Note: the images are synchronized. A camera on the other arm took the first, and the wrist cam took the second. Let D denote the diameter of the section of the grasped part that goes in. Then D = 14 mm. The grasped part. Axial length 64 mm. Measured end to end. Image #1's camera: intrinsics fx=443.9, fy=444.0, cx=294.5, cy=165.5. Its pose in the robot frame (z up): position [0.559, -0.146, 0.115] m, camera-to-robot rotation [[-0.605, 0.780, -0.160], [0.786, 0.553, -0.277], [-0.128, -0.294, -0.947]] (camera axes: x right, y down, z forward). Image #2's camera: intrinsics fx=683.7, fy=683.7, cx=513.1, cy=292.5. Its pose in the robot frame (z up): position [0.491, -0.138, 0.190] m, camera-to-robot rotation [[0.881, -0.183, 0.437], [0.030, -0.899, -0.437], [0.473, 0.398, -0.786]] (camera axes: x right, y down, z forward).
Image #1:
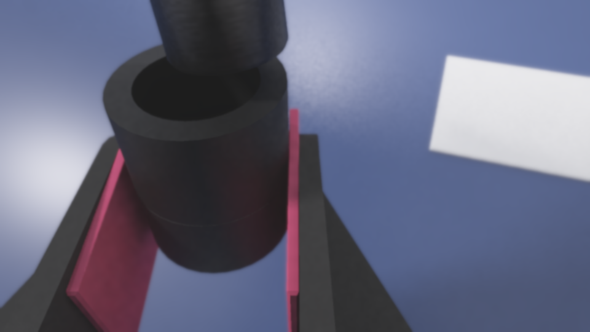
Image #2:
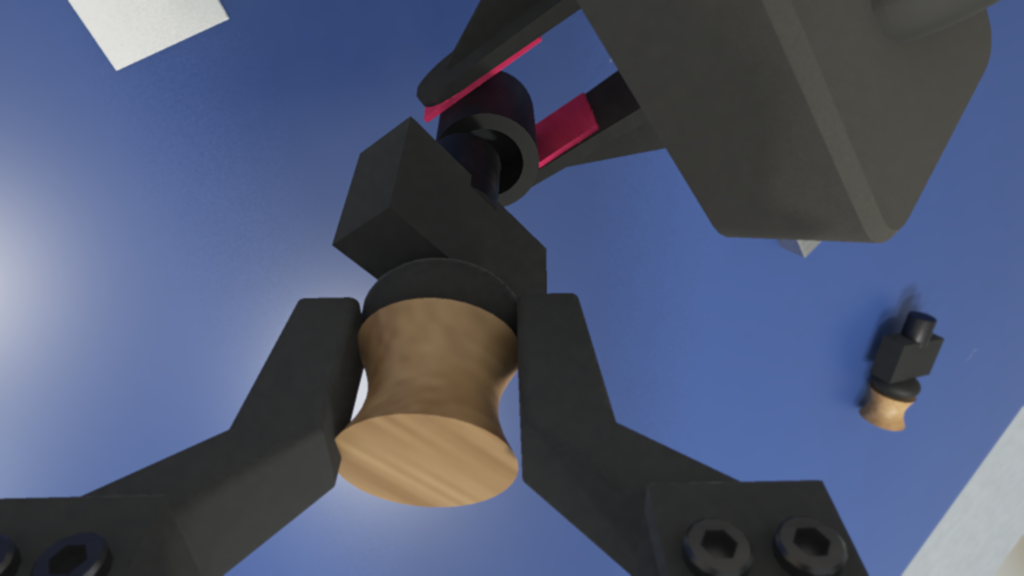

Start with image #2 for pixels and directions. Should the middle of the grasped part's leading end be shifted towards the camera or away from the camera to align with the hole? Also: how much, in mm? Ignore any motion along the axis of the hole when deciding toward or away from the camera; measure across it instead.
1.4 mm away
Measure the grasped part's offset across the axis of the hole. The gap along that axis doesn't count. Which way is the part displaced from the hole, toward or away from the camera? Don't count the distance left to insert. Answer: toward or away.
toward
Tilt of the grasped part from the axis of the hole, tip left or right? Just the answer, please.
right
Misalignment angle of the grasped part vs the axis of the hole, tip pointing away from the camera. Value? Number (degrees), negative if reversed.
-10
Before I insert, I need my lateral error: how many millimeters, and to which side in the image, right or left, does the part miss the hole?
4.2 mm, left
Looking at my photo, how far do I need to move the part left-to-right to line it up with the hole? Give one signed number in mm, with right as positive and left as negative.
+4.2 mm
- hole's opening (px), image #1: (197, 81)
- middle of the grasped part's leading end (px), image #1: (229, 49)
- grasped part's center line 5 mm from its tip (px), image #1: (219, 5)
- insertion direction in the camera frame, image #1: [0.01, 0.71, 0.70]
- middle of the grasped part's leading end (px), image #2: (464, 162)
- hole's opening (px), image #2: (486, 163)
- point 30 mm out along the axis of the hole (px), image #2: (483, 249)
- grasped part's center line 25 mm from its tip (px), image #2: (452, 252)
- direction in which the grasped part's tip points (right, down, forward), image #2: [0.03, -0.73, 0.68]
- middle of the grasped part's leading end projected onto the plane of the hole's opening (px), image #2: (464, 156)
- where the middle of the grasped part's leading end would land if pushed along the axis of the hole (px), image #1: (231, 69)
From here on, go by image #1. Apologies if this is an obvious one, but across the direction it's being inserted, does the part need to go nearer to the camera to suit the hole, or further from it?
nearer
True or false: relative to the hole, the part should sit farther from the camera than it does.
False
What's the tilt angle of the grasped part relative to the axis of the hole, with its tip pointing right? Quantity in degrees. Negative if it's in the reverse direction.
4
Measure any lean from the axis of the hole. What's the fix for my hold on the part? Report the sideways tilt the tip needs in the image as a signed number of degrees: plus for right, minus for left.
-4°
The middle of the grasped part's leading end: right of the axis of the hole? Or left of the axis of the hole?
right
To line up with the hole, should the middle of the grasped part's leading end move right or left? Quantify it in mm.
4.2 mm left
